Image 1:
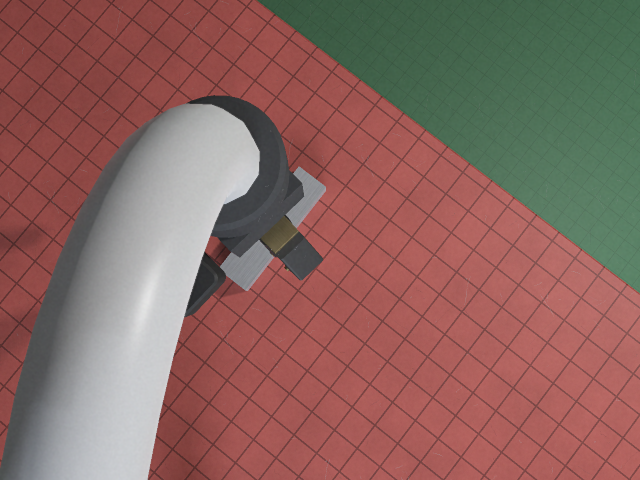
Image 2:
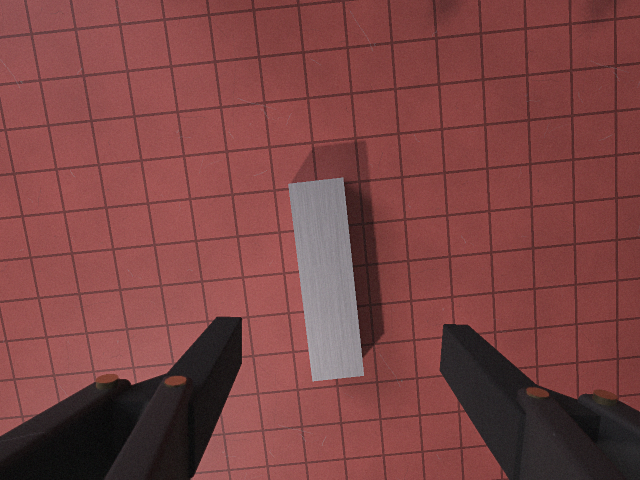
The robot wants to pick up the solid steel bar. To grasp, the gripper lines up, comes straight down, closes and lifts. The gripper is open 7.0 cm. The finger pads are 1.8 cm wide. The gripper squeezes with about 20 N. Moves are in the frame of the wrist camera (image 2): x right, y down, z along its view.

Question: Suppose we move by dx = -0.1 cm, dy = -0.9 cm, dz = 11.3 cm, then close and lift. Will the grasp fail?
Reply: Yes
